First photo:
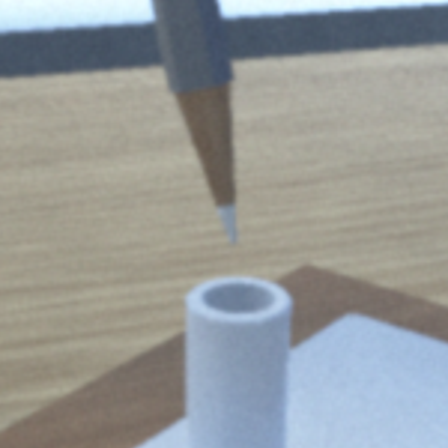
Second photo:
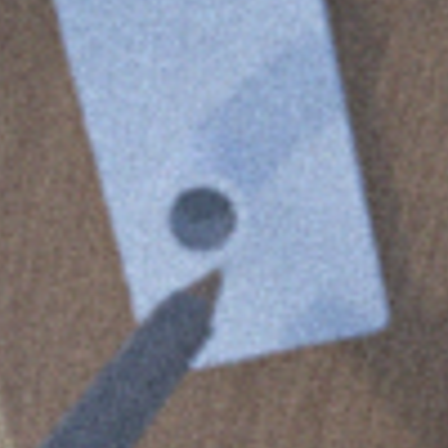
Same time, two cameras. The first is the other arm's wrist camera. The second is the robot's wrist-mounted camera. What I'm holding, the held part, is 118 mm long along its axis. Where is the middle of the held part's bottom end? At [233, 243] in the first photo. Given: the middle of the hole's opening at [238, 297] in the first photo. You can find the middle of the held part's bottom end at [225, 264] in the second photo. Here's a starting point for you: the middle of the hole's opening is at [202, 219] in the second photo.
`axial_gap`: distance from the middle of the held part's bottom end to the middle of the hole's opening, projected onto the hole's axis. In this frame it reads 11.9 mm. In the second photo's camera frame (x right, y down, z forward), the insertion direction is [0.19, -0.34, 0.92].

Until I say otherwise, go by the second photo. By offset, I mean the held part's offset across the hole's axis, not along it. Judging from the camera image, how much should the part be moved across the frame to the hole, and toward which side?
4 mm toward the left
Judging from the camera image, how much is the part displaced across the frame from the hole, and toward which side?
4 mm toward the right
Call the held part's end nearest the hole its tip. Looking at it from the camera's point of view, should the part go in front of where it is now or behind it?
front
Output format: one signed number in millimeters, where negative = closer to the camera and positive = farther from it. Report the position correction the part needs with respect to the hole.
-4
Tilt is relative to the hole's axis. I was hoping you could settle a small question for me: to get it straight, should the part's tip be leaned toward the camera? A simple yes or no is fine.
No
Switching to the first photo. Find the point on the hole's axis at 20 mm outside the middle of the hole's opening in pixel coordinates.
[240, 179]
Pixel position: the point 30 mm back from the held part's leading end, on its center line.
[194, 47]
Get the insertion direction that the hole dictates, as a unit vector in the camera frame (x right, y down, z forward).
[0.00, 0.94, 0.35]
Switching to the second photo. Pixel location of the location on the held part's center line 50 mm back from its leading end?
[129, 390]
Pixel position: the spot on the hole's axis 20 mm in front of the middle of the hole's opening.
[198, 251]
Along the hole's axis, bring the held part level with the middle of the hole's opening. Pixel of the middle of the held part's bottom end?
[226, 245]
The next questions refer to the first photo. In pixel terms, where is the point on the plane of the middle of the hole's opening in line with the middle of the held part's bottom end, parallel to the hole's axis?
[232, 314]
